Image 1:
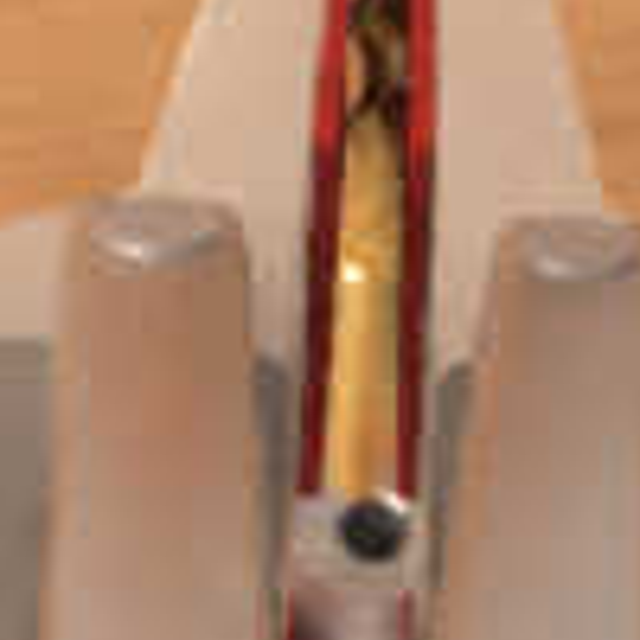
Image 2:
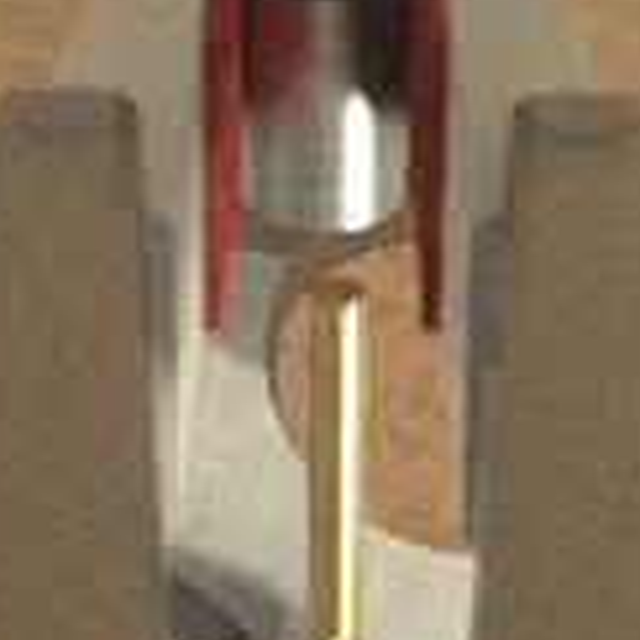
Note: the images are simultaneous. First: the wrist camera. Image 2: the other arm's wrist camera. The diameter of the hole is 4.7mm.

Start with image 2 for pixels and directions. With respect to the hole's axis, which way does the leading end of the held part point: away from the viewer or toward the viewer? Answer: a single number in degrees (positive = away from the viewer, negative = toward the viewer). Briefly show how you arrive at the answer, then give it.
Leading end at (338, 288)
20 mm back along its center line: (334, 539)
If it were straight, that would be at (334, 539)
The difference has a component of 0.0 px away from the viewer
At about 9.03 px/mm, that's 0.0 / 9.03 = 0.0 mm
Its tail end leans asin(0.0 / 20) = 0° that way
Answer: 0
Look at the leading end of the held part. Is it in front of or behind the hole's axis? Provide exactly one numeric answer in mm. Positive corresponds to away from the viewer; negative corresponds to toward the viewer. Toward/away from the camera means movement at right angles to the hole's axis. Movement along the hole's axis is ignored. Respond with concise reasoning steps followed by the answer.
Image 2: leading end at (338, 288), hole at (323, 189)
Image 1: leading end at (359, 474), hole at (373, 527)
Let g be the gap along the axis, d the offset away from image 2's camera, and s the offset to the right in image 2
s ≈ 1.1 mm
In image 2 it looks 6.5 mm out along the axis: 0.88 g - 0.48 d = 6.5
In image 1 it looks 3.3 mm out along the axis: 0.45 g + 0.89 d - 0.01 s = 3.3
Solving: g = 7.4 mm, d = 0.0 mm
Answer: 0.0
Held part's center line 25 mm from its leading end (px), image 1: (369, 271)
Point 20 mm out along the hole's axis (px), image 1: (381, 377)
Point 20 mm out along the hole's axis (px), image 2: (320, 448)
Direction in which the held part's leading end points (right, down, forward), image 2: [0.01, -0.94, -0.33]
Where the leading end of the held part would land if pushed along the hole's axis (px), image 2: (339, 190)
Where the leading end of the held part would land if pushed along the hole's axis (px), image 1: (357, 527)
